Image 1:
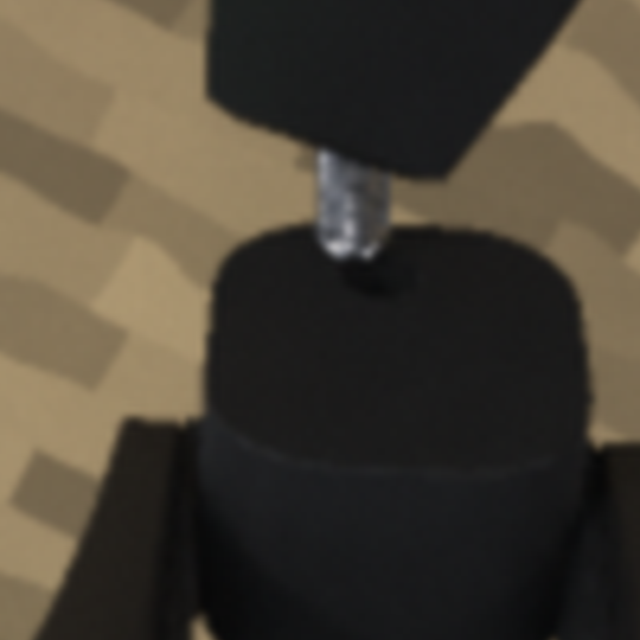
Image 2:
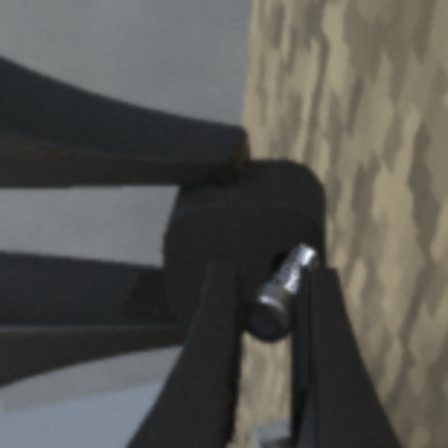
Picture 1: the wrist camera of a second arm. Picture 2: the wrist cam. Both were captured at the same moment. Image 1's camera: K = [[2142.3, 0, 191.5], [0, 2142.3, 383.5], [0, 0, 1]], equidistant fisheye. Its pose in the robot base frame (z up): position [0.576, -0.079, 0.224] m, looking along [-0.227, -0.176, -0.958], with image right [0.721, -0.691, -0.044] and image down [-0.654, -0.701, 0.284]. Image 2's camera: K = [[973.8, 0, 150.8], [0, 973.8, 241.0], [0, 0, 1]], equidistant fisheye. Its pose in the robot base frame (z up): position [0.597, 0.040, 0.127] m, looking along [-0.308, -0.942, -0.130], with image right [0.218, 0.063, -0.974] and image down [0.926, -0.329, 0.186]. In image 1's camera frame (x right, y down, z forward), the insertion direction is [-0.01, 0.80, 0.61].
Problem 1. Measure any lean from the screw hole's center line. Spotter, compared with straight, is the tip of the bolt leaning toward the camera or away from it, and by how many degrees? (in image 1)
Away from the camera, 15°

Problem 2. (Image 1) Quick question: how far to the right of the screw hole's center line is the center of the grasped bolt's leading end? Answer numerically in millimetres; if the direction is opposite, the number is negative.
-2.0

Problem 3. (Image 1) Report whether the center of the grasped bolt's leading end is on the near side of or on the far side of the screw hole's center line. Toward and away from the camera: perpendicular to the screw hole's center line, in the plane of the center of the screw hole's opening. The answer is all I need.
far side

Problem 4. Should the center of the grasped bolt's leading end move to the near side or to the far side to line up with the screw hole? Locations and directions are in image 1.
near side

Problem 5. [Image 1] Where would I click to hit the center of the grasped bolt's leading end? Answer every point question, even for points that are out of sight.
x=352, y=230

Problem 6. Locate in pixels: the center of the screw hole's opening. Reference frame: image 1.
x=379, y=275

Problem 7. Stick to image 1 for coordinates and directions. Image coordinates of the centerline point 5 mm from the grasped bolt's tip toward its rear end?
x=353, y=178

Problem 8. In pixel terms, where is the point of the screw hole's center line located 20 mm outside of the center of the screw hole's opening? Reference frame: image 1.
x=398, y=5

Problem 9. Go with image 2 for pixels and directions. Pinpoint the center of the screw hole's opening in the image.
x=286, y=265

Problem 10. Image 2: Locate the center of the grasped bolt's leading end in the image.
x=304, y=259

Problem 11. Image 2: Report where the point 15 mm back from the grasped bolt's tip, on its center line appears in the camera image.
x=276, y=303

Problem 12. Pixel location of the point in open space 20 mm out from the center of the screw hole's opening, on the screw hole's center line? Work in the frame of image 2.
x=281, y=332

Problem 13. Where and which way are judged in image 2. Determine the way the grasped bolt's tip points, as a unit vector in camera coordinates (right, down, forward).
[0.40, -0.42, 0.81]

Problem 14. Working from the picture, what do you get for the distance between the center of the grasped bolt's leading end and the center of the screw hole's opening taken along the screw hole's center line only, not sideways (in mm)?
1.4 mm

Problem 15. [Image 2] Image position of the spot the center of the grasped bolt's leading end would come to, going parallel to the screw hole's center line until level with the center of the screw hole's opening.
x=304, y=255

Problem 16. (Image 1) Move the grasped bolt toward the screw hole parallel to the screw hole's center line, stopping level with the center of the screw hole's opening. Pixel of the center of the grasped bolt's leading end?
x=351, y=248

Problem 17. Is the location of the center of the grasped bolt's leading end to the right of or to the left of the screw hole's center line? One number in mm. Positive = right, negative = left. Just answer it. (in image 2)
2.9

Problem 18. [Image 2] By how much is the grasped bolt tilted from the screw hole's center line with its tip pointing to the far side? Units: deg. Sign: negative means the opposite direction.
1
